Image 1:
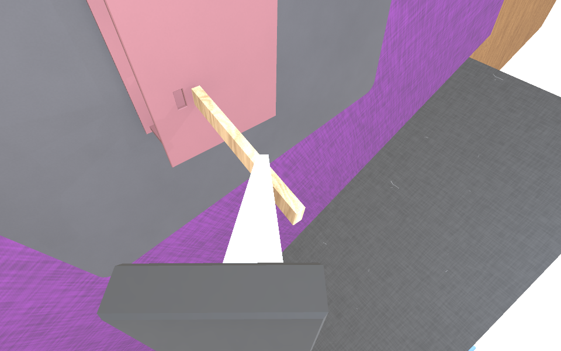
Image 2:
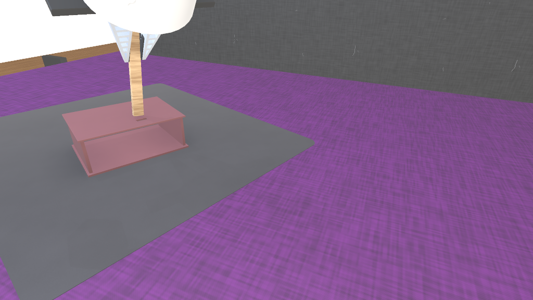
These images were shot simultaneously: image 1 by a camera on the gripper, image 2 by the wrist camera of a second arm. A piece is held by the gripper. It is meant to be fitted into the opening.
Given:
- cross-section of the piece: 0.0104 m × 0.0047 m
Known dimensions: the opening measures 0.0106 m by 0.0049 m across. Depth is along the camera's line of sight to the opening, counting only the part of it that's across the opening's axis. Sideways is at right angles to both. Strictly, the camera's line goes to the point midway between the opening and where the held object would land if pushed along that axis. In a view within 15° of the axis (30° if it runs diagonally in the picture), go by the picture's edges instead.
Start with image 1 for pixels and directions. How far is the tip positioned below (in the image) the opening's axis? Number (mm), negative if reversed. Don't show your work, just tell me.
-8

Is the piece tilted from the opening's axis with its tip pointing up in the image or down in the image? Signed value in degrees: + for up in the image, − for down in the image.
4

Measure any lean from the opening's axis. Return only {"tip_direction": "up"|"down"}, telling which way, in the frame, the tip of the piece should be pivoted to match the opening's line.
{"tip_direction": "down"}

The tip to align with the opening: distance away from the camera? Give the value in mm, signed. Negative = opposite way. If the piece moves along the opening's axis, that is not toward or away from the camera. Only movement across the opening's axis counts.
-3

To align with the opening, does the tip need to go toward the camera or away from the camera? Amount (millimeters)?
toward, 3 mm

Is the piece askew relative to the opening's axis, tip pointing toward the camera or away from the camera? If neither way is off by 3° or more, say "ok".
toward

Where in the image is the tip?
(196, 94)

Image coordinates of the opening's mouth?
(180, 99)

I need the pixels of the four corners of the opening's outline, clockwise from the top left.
(173, 92), (182, 88), (187, 106), (178, 109)

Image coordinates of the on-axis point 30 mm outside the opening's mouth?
(210, 130)

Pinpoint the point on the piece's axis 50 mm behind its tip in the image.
(250, 158)

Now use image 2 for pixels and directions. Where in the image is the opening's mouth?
(141, 119)

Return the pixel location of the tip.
(138, 115)

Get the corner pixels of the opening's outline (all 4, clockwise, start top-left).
(135, 119), (145, 117), (147, 118), (137, 121)

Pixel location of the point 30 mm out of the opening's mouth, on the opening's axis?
(136, 91)

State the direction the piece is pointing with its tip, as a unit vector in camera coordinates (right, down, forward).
[-0.13, 0.89, 0.44]

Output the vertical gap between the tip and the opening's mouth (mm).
2 mm

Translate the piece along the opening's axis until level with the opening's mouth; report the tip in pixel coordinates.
(138, 117)

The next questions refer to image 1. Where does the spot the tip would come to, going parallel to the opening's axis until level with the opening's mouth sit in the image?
(194, 93)

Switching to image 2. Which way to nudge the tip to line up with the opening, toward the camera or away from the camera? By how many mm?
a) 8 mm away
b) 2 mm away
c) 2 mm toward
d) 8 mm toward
d
